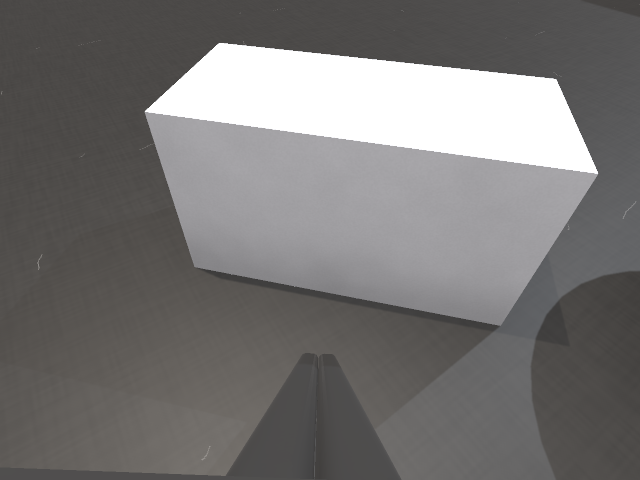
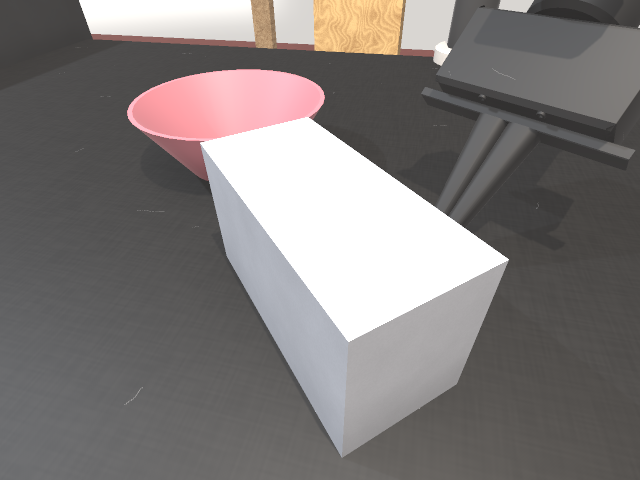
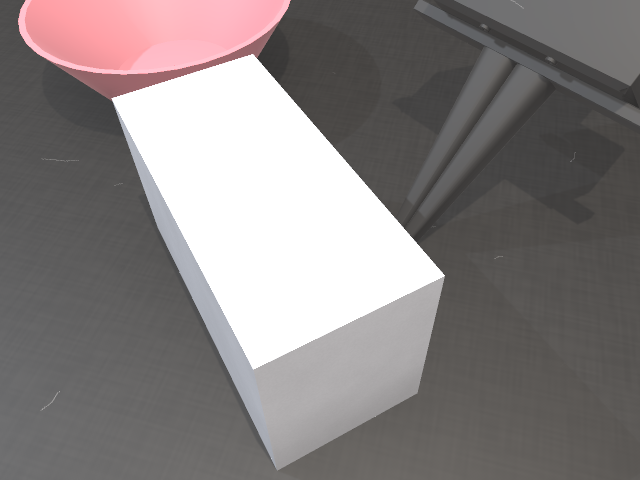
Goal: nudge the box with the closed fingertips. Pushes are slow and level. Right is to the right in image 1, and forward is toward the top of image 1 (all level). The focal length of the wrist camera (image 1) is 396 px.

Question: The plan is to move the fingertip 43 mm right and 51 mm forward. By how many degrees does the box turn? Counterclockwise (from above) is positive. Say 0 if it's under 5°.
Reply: 19

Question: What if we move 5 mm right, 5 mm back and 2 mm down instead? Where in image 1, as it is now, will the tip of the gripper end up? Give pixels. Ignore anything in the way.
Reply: (332, 380)

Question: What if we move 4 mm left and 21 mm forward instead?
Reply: (308, 317)

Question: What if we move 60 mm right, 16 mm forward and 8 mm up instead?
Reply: (472, 318)

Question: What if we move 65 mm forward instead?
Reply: (318, 240)

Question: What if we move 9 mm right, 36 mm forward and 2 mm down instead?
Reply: (338, 291)
